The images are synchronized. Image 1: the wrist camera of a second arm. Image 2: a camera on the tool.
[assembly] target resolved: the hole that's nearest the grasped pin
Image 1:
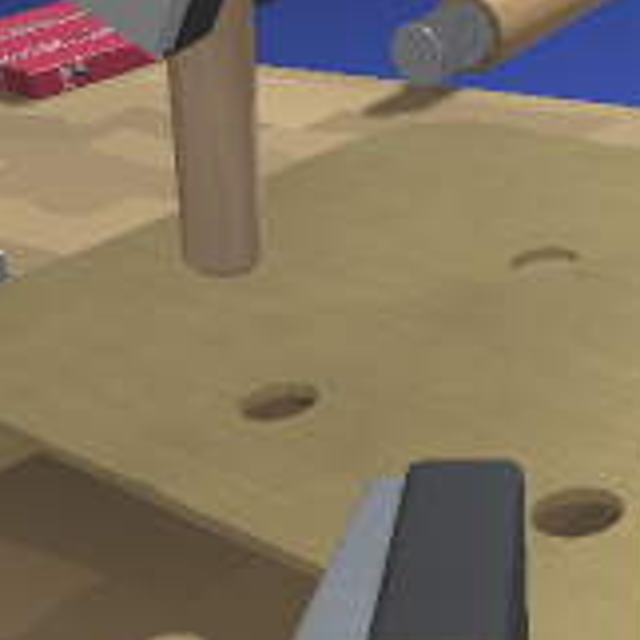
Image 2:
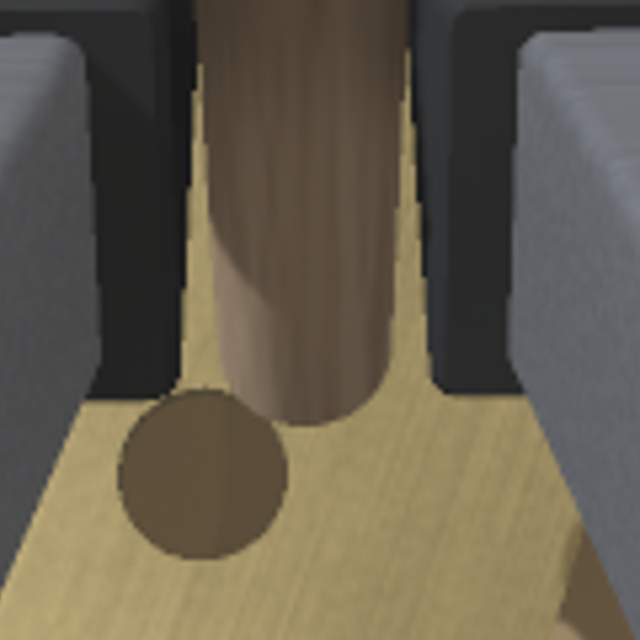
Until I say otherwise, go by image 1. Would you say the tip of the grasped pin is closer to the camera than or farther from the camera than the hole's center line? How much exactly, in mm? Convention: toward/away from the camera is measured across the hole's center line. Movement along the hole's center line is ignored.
6 mm closer
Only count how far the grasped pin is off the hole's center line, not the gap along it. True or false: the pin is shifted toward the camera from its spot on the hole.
True
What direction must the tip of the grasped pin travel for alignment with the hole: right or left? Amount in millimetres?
2 mm right
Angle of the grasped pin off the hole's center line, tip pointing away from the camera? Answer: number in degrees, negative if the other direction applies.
+6.8
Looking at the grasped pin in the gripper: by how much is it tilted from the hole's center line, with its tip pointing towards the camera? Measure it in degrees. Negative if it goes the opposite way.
-6.8
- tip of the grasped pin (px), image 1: (224, 262)
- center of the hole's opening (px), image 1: (278, 401)
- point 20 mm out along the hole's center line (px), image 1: (241, 243)
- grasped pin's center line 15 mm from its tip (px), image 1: (215, 131)
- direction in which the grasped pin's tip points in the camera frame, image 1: [-0.08, 0.81, 0.58]
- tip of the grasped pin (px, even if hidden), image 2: (304, 354)
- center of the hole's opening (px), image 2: (202, 473)
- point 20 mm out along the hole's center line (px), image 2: (184, 387)
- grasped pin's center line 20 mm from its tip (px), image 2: (303, 156)
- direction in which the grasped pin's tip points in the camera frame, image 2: [0.00, 0.61, 0.79]
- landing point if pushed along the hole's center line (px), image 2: (309, 444)
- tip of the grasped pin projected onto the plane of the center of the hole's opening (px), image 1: (263, 426)
